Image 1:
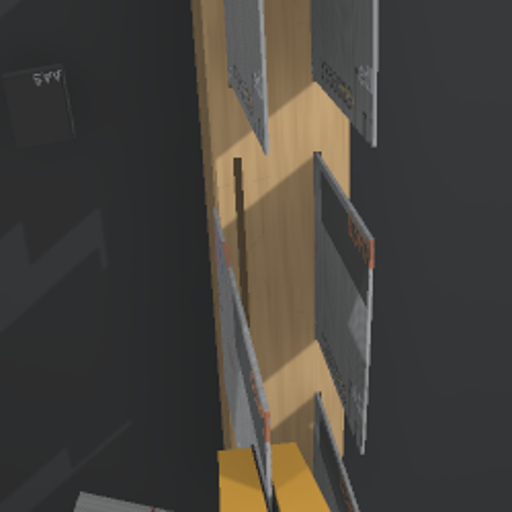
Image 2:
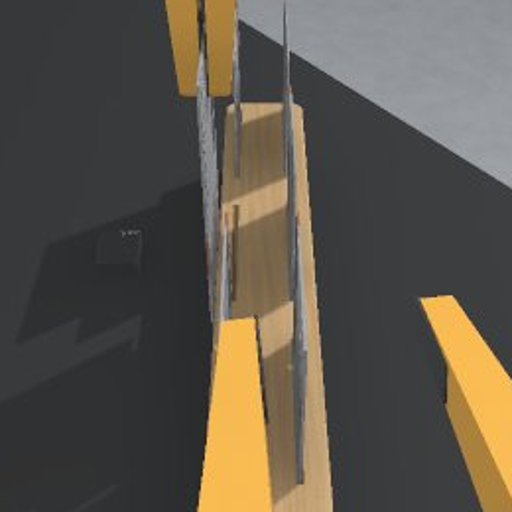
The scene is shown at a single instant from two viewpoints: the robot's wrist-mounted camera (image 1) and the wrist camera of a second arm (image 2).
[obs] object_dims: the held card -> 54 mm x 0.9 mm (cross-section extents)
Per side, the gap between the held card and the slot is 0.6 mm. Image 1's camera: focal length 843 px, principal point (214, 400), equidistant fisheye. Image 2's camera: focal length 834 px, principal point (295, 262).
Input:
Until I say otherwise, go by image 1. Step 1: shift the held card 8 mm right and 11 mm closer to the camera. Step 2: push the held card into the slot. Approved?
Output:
Yes. It's already straight, so go ahead.
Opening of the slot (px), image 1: (242, 257)
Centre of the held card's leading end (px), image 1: (220, 301)
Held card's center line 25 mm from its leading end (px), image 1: (231, 351)
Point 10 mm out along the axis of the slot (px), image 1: (247, 274)
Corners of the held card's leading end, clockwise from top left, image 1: (213, 213), (216, 212), (227, 380), (224, 381)
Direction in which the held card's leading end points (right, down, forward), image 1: [-0.10, -0.58, 0.81]
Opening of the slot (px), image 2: (234, 249)
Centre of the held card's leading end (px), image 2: (215, 268)
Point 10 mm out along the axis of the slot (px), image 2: (234, 227)
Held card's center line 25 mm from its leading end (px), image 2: (212, 211)
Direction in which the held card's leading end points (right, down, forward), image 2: [-0.02, 0.76, 0.65]
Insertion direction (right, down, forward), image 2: [-0.02, 0.76, 0.65]
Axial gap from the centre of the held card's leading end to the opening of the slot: 1 mm
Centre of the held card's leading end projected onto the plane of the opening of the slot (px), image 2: (215, 271)
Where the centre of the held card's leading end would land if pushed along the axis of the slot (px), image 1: (220, 299)
